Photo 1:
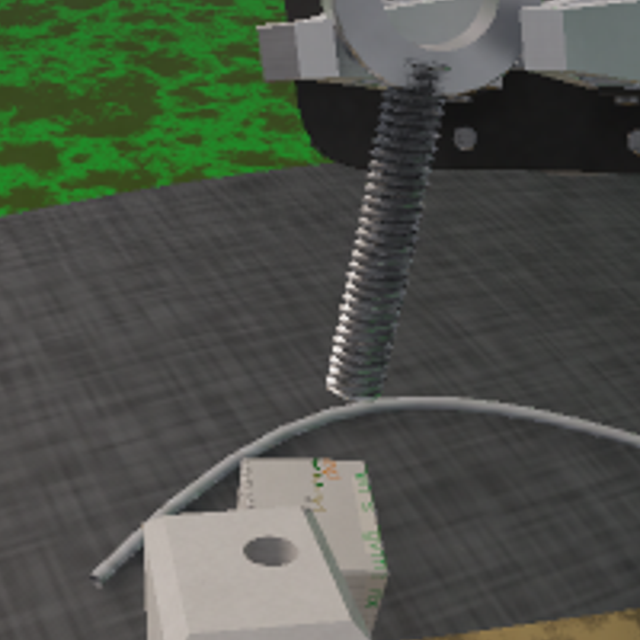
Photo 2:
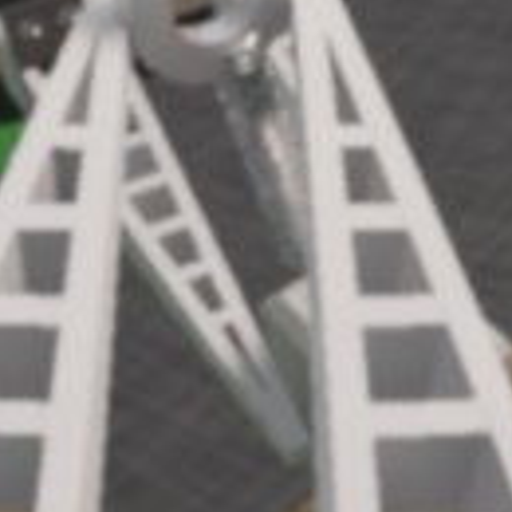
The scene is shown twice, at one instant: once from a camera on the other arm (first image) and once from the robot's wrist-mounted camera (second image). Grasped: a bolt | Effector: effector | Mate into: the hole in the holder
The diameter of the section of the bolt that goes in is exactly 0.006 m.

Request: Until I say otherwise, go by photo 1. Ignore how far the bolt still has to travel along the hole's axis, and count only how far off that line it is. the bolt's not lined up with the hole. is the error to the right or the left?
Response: to the right
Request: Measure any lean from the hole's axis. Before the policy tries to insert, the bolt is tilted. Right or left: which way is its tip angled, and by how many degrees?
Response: Left, 7 degrees
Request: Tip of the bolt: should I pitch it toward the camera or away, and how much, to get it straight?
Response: Toward, 3°
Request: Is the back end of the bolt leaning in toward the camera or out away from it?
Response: toward
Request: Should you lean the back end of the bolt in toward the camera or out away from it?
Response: away
